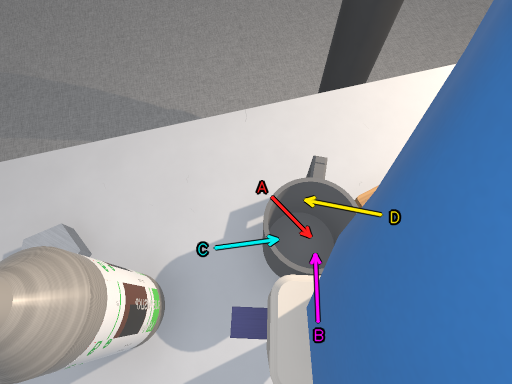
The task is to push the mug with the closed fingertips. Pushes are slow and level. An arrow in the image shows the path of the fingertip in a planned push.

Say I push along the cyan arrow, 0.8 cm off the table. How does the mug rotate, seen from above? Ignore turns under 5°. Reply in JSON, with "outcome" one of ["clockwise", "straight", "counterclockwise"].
{"outcome": "straight"}
